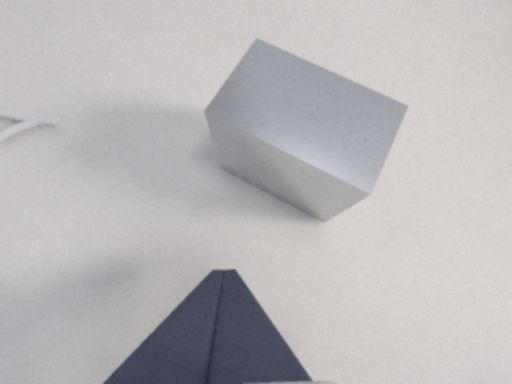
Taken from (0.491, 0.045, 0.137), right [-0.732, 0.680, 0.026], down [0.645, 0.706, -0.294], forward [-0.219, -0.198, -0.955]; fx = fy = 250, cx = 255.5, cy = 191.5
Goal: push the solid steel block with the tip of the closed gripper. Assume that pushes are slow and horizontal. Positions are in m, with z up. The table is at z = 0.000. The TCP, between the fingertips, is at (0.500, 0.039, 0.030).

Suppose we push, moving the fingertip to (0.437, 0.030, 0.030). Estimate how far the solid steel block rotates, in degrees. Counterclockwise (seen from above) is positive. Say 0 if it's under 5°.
23

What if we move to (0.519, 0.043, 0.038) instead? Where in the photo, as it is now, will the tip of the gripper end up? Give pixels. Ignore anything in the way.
(188, 319)

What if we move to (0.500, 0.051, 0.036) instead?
(242, 296)

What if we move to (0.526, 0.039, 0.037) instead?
(166, 326)

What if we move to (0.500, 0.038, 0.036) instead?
(221, 270)
